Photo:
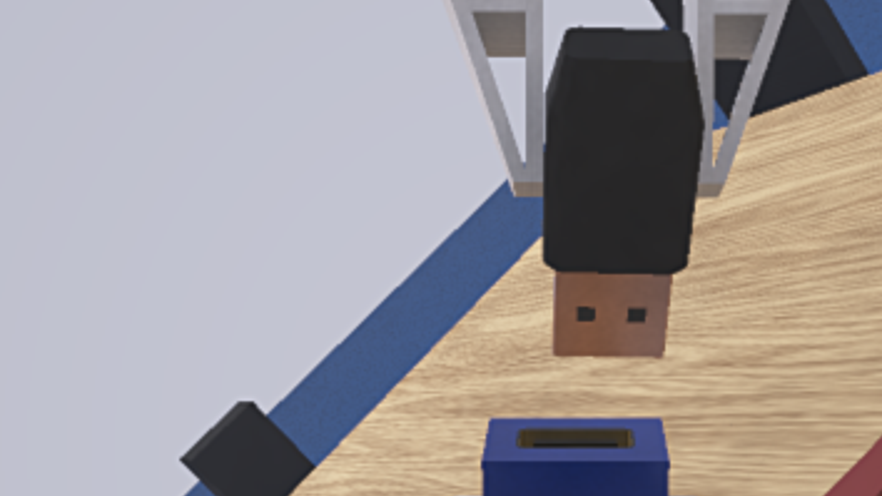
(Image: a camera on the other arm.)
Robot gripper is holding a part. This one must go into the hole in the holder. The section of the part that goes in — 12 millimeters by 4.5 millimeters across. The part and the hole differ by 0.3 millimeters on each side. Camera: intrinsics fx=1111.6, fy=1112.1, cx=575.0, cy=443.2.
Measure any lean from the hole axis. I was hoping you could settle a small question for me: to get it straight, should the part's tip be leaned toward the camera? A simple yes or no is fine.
Yes

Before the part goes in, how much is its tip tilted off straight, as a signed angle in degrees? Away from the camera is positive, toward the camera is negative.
+19°

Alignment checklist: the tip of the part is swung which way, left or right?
left

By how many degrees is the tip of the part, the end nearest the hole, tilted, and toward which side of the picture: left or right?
2° to the left

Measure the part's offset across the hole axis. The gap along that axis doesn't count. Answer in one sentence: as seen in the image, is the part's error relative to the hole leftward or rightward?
Its error is rightward.

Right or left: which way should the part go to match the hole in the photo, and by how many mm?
Left, 3.5 mm

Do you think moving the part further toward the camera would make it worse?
Yes

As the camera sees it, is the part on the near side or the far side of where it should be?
the near side

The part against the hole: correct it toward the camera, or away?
away
